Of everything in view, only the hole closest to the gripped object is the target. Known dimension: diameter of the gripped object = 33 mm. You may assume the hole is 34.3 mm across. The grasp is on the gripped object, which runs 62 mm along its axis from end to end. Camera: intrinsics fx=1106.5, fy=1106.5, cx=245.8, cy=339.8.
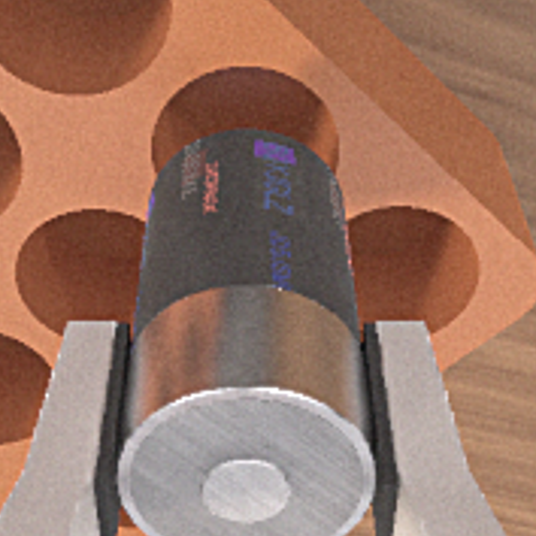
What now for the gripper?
It's lined up and straight, so guide it straight in.

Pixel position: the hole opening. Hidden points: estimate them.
(245, 153)

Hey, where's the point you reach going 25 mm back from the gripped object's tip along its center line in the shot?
(246, 307)

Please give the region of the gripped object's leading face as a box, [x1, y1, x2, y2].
[148, 128, 343, 291]

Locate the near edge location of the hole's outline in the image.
(245, 66)

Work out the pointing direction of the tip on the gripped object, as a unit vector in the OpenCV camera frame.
[0.00, -0.65, 0.76]

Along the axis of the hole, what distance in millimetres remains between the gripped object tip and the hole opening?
20 mm

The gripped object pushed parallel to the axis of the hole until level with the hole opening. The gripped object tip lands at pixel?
(246, 153)

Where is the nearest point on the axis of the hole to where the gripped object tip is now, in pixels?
(245, 213)
